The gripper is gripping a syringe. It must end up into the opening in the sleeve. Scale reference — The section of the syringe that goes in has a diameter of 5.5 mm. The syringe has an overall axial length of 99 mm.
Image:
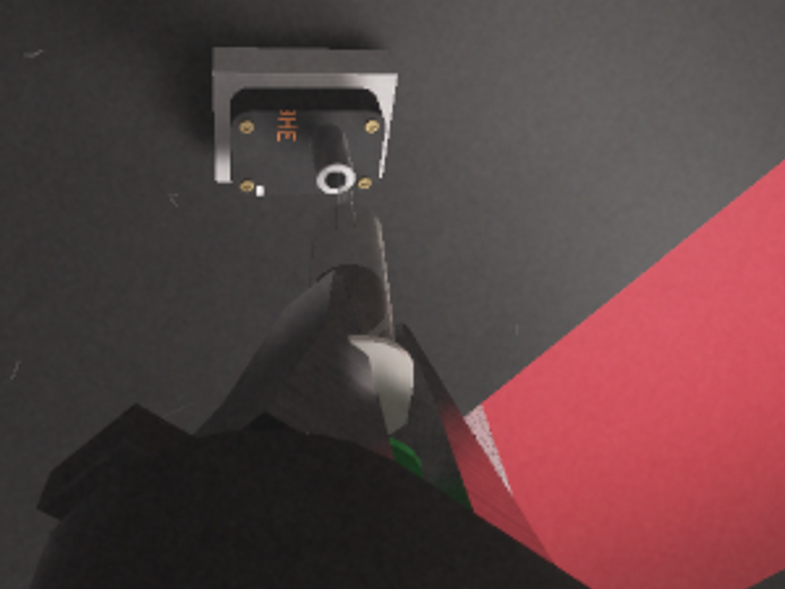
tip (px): (344,190)
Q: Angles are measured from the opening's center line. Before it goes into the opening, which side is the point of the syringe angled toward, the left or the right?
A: It's angled toward the right.
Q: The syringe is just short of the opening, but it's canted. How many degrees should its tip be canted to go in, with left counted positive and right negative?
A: +5°
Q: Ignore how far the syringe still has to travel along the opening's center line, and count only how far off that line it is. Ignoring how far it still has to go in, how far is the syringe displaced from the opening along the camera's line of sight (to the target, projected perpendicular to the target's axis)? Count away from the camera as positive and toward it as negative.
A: +2 mm
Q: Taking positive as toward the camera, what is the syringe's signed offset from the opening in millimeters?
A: -2 mm
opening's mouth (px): (335,179)
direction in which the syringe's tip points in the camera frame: [-0.06, -0.48, 0.88]
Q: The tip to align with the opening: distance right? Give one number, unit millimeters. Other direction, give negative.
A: -2
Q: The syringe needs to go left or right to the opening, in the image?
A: Left
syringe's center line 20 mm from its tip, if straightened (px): (353,234)
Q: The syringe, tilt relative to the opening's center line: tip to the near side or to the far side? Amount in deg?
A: 8° to the far side
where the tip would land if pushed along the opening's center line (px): (342,183)
